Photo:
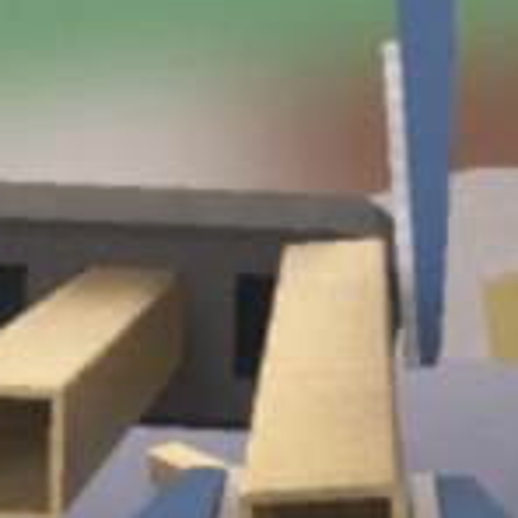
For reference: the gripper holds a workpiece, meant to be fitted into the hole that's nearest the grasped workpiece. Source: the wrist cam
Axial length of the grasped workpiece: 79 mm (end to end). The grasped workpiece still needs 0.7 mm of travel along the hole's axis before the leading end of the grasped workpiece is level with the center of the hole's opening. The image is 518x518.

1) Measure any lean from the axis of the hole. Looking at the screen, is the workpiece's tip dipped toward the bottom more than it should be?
No

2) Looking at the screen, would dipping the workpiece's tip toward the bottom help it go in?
Yes

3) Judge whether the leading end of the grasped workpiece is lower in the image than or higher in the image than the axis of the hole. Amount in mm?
higher, 3.8 mm

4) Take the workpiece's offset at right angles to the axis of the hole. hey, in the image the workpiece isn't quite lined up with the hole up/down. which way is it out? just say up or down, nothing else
up

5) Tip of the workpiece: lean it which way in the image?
Right

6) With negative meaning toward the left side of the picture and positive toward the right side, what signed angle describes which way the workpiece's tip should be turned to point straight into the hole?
+3°
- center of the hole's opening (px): [287, 328]
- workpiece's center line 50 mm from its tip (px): [331, 433]
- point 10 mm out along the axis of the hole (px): [278, 345]
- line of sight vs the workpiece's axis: 12 degrees
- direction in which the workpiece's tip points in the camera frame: [0.01, -0.18, 0.98]
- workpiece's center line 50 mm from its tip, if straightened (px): [294, 389]
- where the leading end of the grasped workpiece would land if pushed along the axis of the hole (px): [337, 291]
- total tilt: 5 degrees
